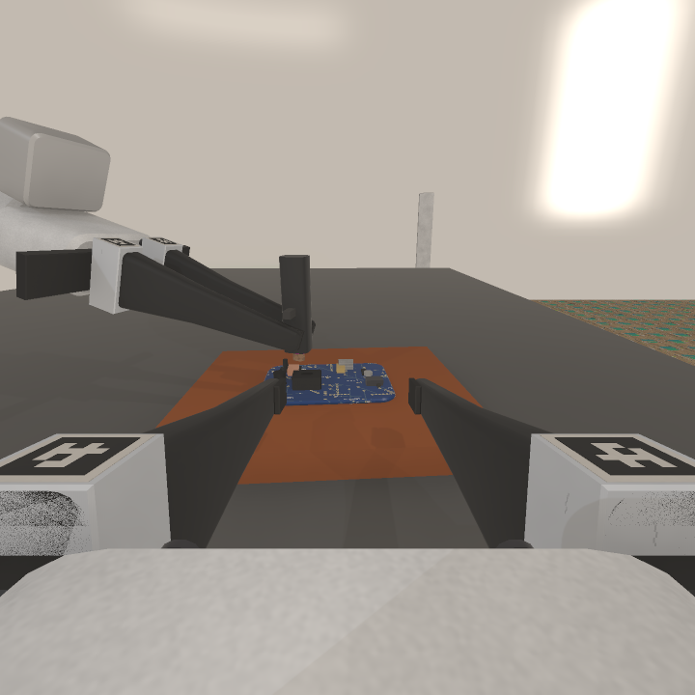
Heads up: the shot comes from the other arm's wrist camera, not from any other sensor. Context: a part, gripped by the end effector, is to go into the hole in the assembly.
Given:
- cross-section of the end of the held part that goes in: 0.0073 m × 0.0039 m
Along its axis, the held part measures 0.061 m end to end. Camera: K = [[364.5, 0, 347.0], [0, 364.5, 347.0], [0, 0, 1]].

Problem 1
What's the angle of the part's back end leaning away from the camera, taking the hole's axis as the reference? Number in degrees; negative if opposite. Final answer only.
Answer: -2.1
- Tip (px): [299, 360]
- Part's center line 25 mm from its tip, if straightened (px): [297, 319]
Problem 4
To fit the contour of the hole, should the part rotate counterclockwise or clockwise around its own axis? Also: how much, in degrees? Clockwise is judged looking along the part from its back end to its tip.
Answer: Can't tell exactly from this view: probably between 0.0 degrees and 38.0 degrees counterclockwise. A closer look or another angle would help.
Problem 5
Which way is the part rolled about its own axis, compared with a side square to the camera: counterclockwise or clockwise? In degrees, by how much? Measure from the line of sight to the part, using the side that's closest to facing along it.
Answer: Can't tell exactly from this view: probably between 43.0 degrees clockwise and 5.0 degrees clockwise. A closer look or another angle would help.
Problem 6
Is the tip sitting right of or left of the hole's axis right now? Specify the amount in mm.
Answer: 4.3 mm left
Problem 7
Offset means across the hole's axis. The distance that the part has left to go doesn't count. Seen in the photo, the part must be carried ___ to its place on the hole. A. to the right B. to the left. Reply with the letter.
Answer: A
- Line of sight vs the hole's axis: 69.0 degrees
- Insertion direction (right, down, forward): [0.01, 0.96, 0.29]
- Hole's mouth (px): [306, 373]
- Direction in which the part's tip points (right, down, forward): [0.00, 0.94, 0.33]
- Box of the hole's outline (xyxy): [300, 372, 313, 375]
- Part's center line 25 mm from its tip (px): [297, 319]
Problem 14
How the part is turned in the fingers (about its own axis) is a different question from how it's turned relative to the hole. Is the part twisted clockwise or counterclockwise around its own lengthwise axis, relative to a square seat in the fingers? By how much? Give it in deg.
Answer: Unclear from this view: somewhere between 6.0 degrees clockwise and 32.0 degrees counterclockwise. I'd look again from closer, or from another side.
